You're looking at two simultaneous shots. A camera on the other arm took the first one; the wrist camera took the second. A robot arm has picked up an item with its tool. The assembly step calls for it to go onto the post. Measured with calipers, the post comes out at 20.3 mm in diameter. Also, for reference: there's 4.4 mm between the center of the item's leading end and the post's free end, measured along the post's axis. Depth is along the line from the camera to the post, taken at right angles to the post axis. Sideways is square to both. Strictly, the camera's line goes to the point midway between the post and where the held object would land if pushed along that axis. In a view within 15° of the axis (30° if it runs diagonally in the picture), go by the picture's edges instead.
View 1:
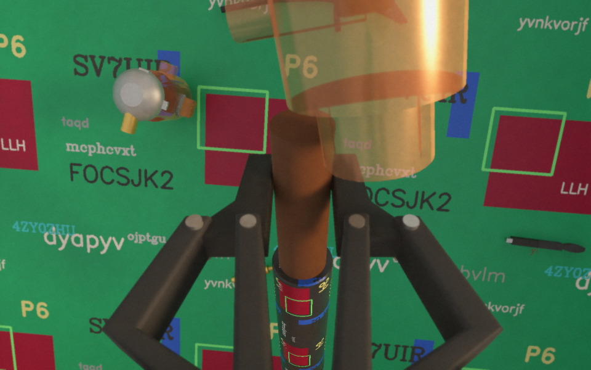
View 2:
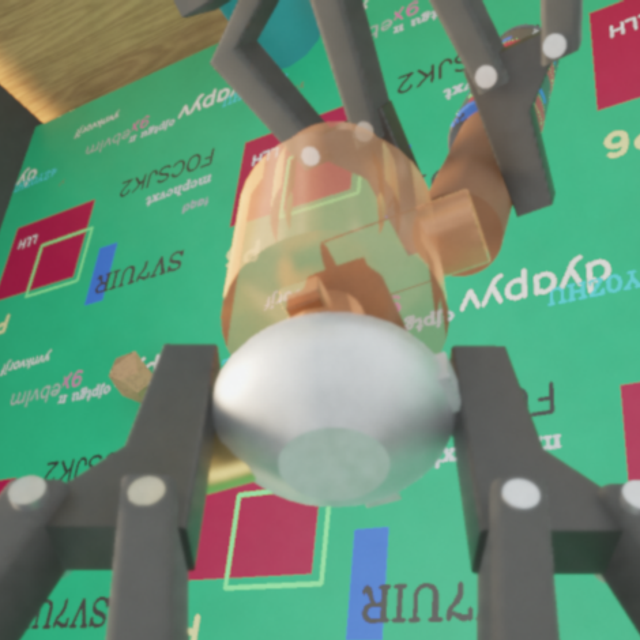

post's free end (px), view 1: (302, 124)
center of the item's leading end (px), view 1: (377, 157)
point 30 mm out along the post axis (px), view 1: (302, 20)
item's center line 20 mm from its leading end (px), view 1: (370, 76)
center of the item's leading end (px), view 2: (335, 179)
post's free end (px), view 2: (457, 235)
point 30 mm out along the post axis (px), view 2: (433, 296)
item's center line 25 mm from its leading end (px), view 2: (335, 242)
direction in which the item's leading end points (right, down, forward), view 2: [0.01, -0.70, 0.71]
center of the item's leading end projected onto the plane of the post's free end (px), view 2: (341, 172)
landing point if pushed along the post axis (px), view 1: (375, 171)

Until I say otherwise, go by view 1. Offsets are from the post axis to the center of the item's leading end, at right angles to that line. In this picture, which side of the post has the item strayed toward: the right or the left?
It has strayed toward the right.

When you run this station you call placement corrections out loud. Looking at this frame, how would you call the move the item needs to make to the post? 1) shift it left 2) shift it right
1

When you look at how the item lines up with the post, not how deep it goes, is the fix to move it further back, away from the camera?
Yes

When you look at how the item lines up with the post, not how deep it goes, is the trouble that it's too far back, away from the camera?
No

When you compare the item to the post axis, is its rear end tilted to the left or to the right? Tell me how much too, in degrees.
11° left

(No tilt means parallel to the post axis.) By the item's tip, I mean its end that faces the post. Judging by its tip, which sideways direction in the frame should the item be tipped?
Left

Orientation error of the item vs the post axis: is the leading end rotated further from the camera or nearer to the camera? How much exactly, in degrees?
14° nearer
